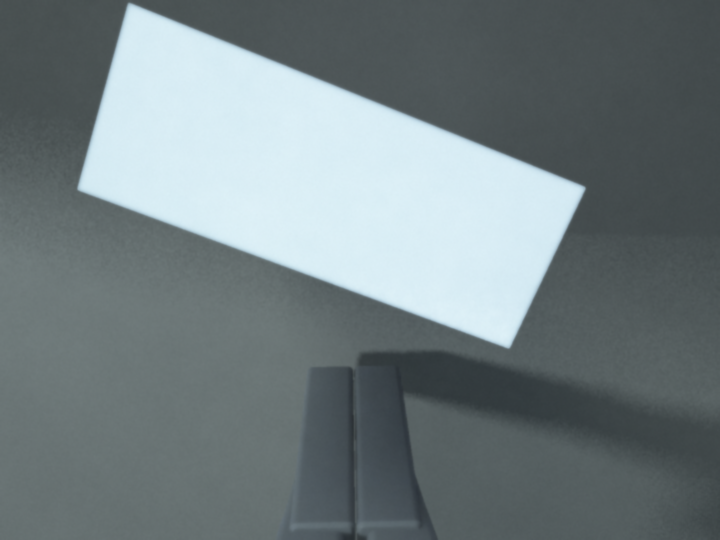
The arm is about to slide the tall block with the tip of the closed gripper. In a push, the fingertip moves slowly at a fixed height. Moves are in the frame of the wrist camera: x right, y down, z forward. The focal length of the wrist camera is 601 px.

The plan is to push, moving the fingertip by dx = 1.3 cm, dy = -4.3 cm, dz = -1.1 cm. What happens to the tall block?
It slides, and turns counterclockwise by about 40° (seen from above).

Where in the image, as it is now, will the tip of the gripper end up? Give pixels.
(426, 148)

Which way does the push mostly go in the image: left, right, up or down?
up

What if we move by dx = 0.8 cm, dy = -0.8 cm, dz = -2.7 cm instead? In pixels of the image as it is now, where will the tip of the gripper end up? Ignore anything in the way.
(406, 357)

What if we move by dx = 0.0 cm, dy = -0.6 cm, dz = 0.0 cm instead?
(351, 351)

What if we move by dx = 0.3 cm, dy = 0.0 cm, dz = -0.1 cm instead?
(369, 381)

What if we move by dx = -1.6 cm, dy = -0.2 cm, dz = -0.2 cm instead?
(268, 371)
